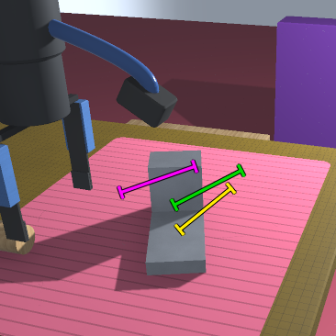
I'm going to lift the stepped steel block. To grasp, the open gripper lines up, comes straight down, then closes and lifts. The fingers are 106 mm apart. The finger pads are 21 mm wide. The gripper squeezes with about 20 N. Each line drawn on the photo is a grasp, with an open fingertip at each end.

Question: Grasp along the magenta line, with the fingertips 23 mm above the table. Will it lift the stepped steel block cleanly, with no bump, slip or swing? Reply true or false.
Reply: false
